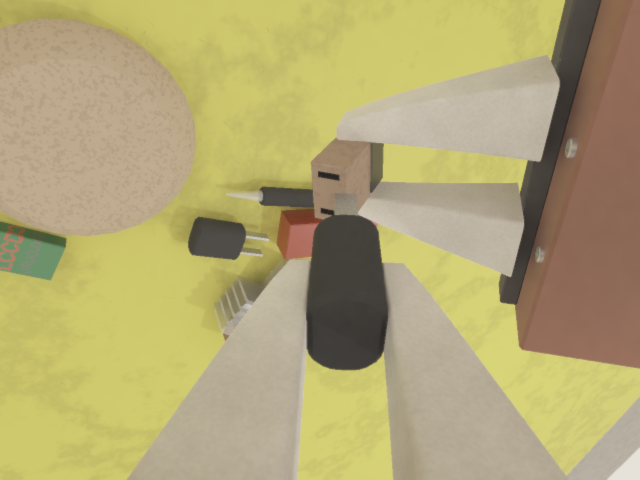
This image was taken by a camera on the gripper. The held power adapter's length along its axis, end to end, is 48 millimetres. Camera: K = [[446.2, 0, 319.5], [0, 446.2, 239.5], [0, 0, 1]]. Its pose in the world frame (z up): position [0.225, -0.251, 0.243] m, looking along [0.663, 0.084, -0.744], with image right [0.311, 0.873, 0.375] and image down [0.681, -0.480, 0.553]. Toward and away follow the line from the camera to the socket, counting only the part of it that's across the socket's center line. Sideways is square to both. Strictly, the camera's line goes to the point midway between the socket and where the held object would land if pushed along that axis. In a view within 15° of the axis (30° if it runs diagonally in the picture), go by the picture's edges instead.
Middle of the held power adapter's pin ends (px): [345, 213]
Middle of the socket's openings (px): [329, 194]
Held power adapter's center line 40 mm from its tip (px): [345, 309]
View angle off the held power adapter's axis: 33°
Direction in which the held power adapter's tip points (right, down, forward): [0.04, -0.59, 0.81]
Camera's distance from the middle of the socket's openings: 13.5 cm
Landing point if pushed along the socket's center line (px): [347, 210]
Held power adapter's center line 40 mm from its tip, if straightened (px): [277, 301]
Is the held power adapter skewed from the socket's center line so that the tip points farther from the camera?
Yes
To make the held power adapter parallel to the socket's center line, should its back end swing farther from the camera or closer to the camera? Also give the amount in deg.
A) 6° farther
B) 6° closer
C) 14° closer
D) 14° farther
D
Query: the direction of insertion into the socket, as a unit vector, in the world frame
[0.23, 0.71, -0.67]
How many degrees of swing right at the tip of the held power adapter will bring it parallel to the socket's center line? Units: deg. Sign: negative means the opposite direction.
19
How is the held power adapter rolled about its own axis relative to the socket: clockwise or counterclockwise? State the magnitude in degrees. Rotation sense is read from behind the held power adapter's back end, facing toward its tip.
Clockwise, 4°
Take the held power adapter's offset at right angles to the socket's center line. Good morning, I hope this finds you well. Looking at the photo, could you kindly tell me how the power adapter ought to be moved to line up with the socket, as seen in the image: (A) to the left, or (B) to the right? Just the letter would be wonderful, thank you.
A
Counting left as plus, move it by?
7.1 mm
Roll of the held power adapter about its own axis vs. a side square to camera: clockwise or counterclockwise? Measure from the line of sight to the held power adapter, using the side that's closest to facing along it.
Clockwise
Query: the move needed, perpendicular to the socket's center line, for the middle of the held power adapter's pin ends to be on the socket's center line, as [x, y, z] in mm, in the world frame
[-5.1, -2.5, -4.3]
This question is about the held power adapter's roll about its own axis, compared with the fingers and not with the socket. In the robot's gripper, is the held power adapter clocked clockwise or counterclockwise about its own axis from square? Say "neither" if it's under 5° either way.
neither
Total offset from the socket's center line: 7.1 mm
